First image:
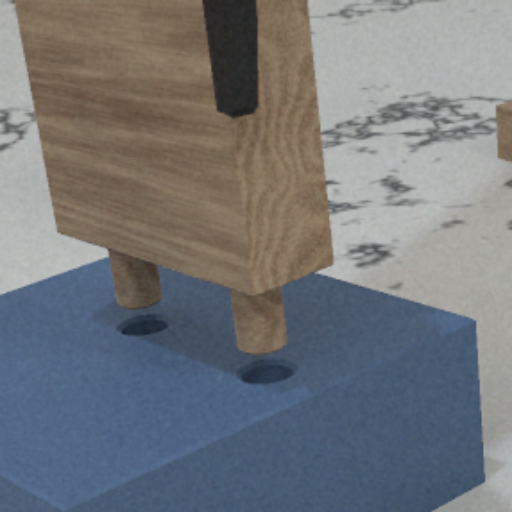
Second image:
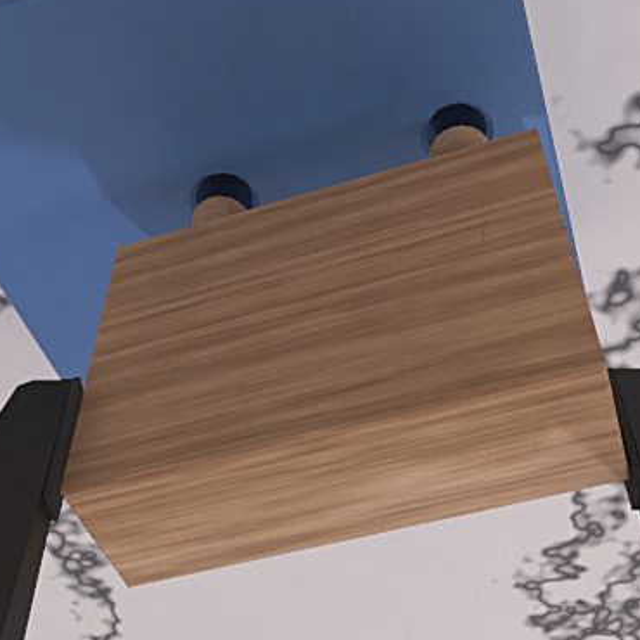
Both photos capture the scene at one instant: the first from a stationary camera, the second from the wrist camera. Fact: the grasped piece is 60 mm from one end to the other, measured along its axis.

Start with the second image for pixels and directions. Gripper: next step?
It's lined up and straight, so push it straight in.
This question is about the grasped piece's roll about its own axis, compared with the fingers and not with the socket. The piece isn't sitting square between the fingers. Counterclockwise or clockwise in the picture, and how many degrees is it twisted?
Counterclockwise, 16.9°
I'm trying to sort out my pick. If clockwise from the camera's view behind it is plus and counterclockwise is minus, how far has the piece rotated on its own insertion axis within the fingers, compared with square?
-16.9°
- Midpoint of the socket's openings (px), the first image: (202, 346)
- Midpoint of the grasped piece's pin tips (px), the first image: (198, 323)
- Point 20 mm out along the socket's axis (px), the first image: (186, 240)
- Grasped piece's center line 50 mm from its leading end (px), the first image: (156, 37)
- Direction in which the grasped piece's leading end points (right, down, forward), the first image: [0.10, 0.89, 0.43]
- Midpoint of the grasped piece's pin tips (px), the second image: (338, 185)
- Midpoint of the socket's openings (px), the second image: (338, 168)
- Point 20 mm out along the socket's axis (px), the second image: (339, 245)
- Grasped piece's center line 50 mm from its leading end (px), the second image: (342, 423)
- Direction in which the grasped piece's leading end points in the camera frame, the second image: [-0.01, -0.67, 0.74]
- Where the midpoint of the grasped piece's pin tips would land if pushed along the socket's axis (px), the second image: (337, 169)
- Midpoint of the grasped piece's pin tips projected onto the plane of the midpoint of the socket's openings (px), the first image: (201, 347)
